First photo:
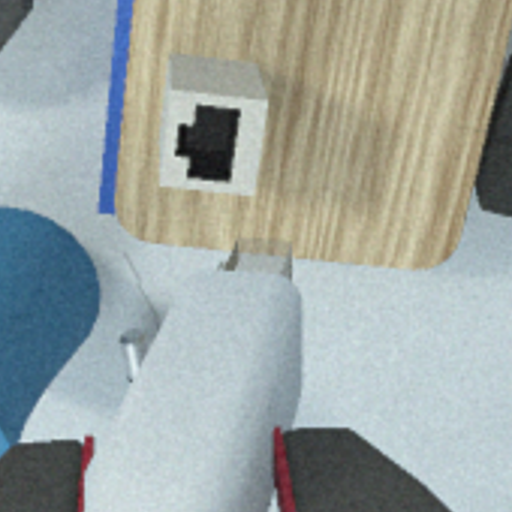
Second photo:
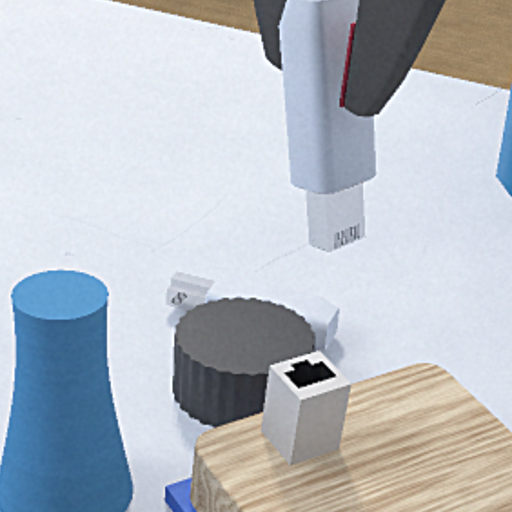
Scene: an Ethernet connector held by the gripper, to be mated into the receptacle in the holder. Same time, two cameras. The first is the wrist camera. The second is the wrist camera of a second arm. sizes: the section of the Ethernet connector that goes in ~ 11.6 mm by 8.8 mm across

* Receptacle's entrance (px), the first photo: [213, 144]
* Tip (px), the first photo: [266, 281]
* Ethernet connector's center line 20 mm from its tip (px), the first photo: [234, 362]
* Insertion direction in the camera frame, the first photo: [-0.07, -0.46, 0.89]
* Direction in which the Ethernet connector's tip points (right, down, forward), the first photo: [0.19, -0.48, 0.86]
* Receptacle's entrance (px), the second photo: [310, 374]
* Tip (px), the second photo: [337, 241]
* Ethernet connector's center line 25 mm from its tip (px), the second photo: [331, 138]
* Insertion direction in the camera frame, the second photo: [-0.12, 0.81, 0.57]
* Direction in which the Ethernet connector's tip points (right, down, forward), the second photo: [0.07, 0.91, 0.42]
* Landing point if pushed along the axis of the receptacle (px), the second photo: [313, 387]
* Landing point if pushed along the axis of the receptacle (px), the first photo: [241, 161]
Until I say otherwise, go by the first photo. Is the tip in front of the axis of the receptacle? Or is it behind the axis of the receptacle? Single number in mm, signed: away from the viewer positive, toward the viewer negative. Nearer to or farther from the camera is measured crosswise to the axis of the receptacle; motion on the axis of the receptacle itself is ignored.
+3.5
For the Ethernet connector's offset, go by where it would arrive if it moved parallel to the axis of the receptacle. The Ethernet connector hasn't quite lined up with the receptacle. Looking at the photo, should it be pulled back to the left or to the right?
It should be pulled back to the left.
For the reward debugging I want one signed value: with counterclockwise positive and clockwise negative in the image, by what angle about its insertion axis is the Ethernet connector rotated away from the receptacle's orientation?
9°
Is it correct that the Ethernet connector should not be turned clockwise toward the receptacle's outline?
No
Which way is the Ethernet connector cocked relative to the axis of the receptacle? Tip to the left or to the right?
Right
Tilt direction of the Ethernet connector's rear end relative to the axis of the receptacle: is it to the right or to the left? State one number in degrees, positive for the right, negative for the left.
-15
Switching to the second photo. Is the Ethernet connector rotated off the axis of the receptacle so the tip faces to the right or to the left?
Right
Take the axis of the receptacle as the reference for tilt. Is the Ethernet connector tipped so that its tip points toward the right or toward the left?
Its tip points toward the right.
